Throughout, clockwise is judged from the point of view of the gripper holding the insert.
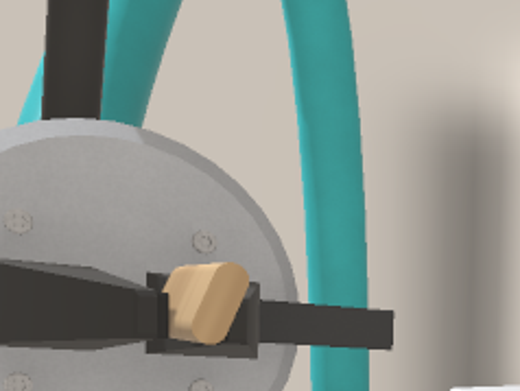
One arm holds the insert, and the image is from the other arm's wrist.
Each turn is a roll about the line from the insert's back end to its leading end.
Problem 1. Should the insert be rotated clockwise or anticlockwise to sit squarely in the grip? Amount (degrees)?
Clockwise, 22°

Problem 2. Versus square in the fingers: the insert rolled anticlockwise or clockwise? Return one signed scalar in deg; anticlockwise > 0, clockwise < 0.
+22
